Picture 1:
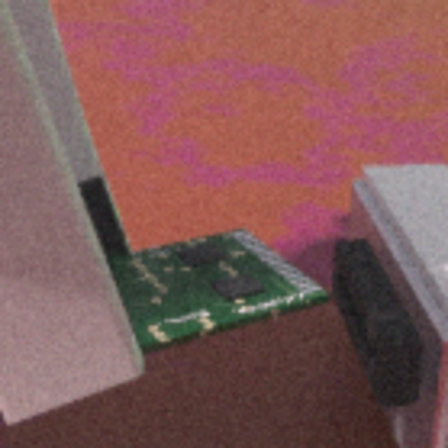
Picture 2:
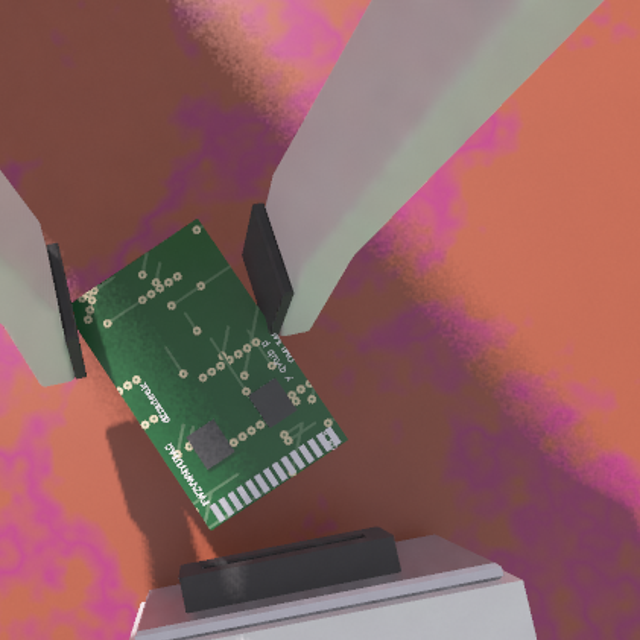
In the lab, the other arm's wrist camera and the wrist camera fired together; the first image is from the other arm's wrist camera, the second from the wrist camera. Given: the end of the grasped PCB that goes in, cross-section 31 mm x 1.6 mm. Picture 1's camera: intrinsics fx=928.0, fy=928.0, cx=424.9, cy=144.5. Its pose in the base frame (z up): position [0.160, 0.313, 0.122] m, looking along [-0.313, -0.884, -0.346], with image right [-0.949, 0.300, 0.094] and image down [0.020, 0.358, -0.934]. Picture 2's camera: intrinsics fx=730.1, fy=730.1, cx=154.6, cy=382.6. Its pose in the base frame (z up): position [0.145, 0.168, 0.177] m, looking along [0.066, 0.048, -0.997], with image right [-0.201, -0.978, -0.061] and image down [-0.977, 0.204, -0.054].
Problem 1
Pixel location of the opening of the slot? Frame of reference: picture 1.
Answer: [355, 317]
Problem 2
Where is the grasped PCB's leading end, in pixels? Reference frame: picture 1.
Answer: [284, 262]
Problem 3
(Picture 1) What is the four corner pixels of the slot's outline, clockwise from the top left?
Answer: [338, 269], [377, 355], [376, 372], [337, 284]
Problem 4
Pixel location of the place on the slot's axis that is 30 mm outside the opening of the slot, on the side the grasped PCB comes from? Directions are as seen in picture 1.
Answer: [201, 329]
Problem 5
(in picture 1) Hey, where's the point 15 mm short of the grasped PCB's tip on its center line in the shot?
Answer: [213, 280]
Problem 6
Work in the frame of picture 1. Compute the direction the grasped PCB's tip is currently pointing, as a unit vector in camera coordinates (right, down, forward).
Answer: [0.77, -0.13, 0.63]
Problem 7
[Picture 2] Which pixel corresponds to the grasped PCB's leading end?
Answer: [279, 485]
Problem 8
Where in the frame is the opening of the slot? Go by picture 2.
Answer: [281, 551]
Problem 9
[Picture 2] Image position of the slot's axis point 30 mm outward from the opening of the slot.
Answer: [251, 407]
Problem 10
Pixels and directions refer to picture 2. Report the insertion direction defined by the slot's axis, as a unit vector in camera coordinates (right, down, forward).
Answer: [0.20, 0.98, -0.07]
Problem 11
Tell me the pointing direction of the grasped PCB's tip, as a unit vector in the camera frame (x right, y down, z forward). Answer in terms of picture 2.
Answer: [0.55, 0.83, -0.06]
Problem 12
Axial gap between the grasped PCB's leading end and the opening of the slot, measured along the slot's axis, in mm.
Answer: 14.5 mm
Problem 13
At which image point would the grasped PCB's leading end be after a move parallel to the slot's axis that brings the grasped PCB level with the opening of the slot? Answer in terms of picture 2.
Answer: [295, 561]
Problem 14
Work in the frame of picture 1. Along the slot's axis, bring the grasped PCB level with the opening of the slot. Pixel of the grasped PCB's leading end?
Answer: [358, 258]
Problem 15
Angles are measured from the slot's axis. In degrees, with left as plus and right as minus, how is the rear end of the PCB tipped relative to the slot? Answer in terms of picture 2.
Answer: +22°
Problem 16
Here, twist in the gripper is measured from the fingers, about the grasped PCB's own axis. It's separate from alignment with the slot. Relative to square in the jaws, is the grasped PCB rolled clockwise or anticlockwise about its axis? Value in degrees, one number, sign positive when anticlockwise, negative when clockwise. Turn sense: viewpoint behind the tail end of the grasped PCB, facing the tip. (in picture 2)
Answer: -7
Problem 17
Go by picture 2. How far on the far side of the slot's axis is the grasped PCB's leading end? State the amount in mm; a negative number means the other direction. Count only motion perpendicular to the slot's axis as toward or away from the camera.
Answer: -12.5
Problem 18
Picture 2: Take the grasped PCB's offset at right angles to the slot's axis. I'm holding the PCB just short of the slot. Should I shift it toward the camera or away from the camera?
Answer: I should shift it away from the camera.
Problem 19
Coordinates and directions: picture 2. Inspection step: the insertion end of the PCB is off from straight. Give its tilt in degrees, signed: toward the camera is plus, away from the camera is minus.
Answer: -3°
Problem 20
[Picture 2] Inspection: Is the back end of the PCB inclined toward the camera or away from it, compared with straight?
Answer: The back end is inclined 3° toward the camera.
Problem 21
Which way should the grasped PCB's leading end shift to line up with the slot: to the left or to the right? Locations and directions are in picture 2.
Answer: left
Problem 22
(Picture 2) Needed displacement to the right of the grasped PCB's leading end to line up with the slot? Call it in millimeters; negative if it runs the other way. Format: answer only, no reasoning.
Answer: -2.2
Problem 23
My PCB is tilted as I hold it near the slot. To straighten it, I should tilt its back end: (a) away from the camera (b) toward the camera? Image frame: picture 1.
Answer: a
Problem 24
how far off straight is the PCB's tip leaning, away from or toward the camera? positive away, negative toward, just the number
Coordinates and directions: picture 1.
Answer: +20°
